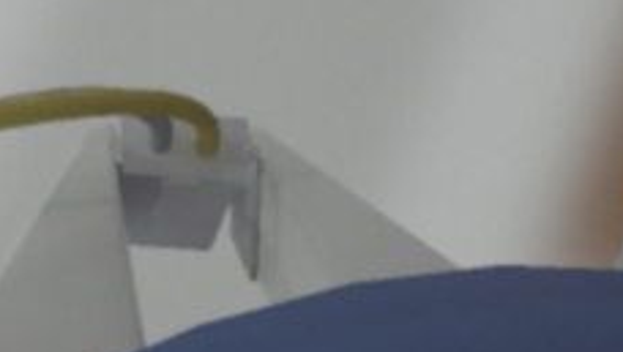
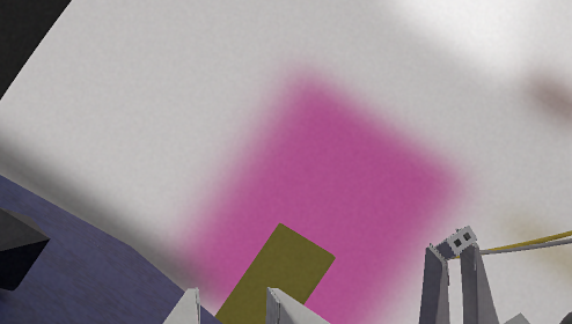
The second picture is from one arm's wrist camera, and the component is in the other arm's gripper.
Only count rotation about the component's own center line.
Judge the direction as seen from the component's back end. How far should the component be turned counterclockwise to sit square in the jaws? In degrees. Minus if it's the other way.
5
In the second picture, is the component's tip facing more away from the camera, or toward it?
Toward
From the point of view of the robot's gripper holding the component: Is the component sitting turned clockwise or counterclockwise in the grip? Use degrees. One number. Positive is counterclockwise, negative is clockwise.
-5
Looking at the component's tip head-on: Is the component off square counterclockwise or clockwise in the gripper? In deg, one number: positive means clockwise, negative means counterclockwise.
-5
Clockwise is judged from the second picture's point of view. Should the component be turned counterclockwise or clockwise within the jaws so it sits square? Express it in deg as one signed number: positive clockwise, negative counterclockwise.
5
